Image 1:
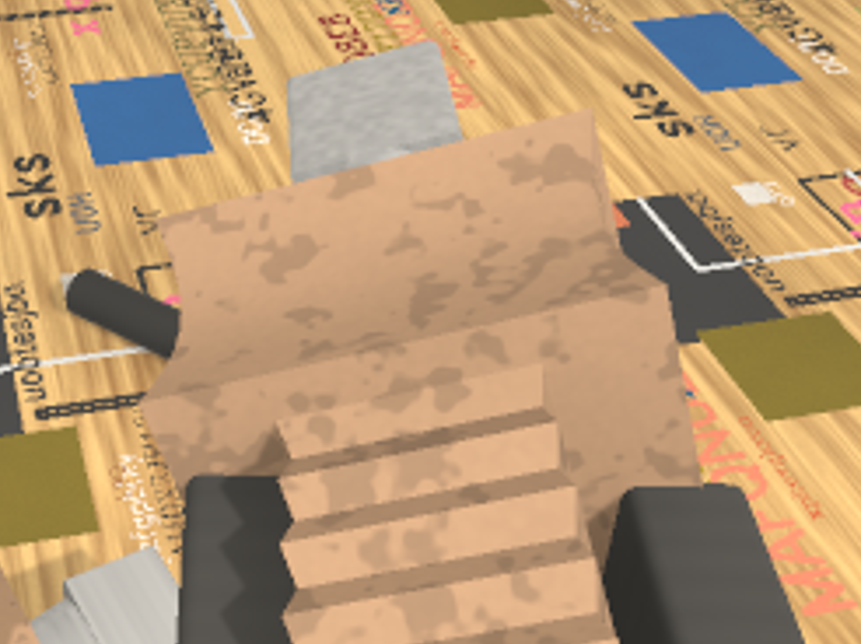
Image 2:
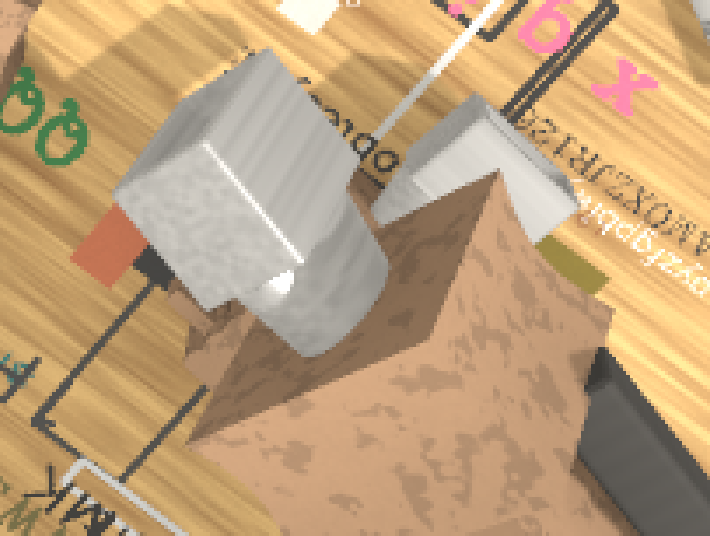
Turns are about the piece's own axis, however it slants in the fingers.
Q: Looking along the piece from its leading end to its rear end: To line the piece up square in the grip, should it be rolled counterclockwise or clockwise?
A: counterclockwise
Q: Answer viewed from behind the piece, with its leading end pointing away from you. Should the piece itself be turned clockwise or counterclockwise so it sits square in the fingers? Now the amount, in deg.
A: clockwise, 18°
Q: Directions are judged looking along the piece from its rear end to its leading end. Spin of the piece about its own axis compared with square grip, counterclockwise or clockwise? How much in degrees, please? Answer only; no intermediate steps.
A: counterclockwise, 18°
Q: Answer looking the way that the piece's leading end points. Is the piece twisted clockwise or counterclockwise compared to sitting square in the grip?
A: counterclockwise
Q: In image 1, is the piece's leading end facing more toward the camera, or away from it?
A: away
